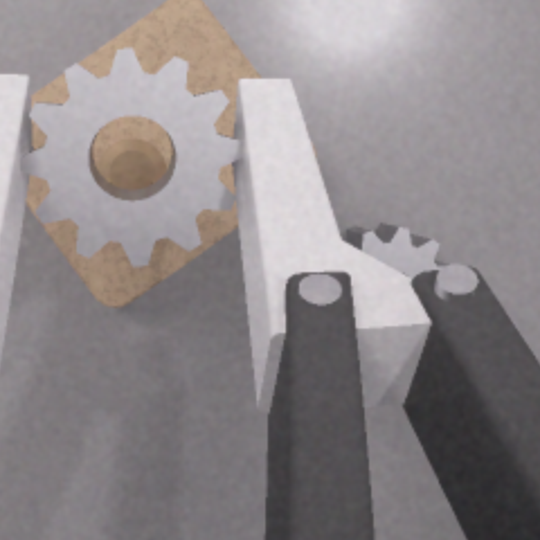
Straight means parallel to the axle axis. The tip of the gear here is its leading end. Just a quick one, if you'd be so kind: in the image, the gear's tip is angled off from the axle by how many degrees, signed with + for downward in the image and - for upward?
-3°
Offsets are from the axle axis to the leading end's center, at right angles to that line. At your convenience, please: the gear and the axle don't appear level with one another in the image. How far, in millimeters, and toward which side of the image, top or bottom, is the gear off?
Toward the top, 3.5 mm
